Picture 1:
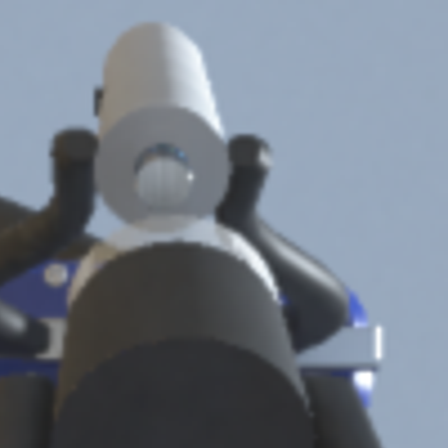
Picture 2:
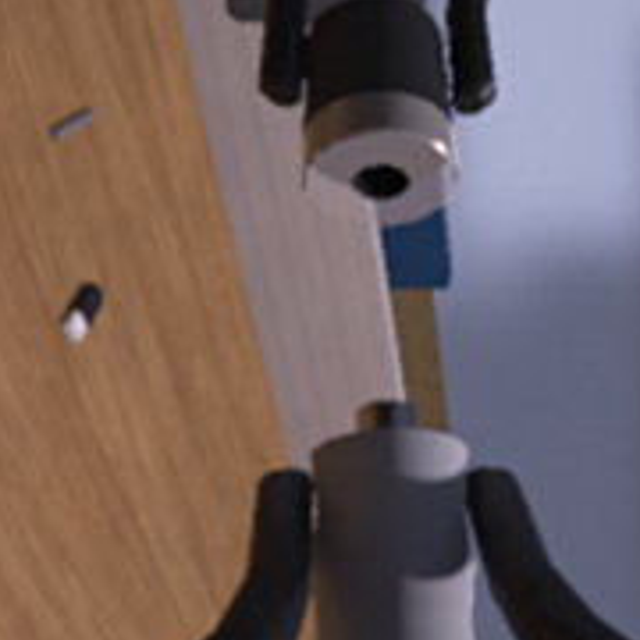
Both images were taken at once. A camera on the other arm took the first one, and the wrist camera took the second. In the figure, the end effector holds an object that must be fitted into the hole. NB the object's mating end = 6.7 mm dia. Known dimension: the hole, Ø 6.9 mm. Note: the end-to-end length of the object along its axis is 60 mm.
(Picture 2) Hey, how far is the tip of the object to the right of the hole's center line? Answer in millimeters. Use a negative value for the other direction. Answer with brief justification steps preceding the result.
Leading end at (387, 410), hole at (380, 182)
Gap along the axis ≈ 28.7 mm
Pushed straight in, it lands at (378, 194)
Its miss has a component of 2.5 px left
Scale that way ≈ 8.12 px/mm
Offset = 2.5 / 8.12 = 0.3 mm
So: -0.3
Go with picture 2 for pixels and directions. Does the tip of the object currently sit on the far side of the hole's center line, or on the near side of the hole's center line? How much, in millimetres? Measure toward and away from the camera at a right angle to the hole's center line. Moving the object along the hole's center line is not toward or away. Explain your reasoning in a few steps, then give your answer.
Picture 2: leading end at (387, 410), hole at (380, 182)
Picture 1: leading end at (163, 184), hole at (171, 311)
Let g be the gap along the axis, d the offset away from picture 2's camera, and s the offset to the right in picture 2
s ≈ -0.3 mm
In picture 2 it looks 24.3 mm out along the axis: 0.8 g + 0.6 d = 24.3
In picture 1 it looks 14.7 mm out along the axis: 0.44 g + 0.88 d - 0.2 s = 14.7
Solving: g = 28.6 mm, d = 2.3 mm
So: 2.3 mm to the far side
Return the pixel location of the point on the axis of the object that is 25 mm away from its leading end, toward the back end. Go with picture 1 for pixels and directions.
(157, 124)
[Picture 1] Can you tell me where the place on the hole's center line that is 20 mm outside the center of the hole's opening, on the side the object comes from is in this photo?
(165, 231)
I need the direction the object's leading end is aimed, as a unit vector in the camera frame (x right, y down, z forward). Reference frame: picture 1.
[-0.02, 0.22, -0.97]
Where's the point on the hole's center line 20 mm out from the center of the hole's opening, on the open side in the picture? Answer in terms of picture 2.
(386, 328)
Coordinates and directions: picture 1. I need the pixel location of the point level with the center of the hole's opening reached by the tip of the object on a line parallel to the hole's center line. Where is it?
(172, 287)
